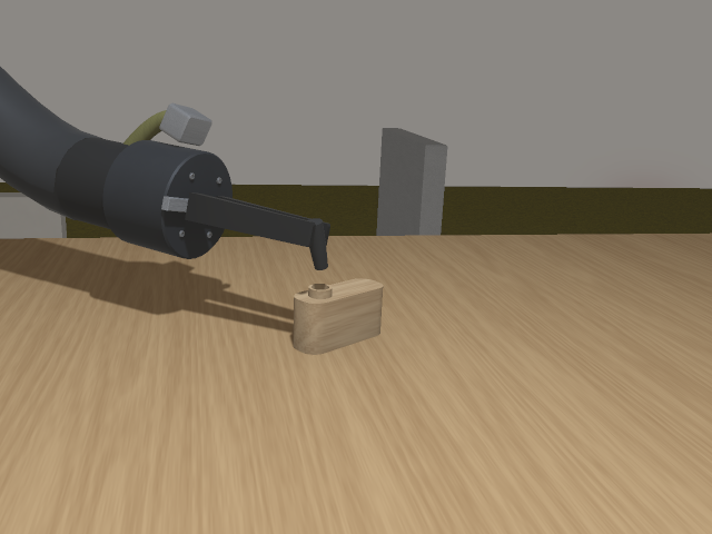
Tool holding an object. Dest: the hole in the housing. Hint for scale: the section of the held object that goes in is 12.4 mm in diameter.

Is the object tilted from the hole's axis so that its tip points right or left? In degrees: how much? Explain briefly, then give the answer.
Tip at (321, 267)
20 mm back along its center line: (317, 242)
If it were straight, that would be at (322, 240)
The difference has a component of 5.2 px left
At about 1.4 px/mm, that's 5.2 / 1.4 = 3.7 mm
Its top leans asin(3.7 / 20) = 11° that way, so its tip points right
=> 11° right
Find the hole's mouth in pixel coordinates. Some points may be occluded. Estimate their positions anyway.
(320, 287)
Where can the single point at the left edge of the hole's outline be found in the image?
(311, 286)
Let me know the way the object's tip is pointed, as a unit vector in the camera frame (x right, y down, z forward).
[0.13, 0.88, 0.45]
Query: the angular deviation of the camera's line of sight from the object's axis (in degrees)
64
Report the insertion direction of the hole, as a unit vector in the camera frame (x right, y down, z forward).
[-0.04, 0.96, 0.28]
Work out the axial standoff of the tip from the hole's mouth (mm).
15.3
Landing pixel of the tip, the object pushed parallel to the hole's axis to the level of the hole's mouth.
(320, 287)
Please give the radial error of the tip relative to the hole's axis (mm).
0.4
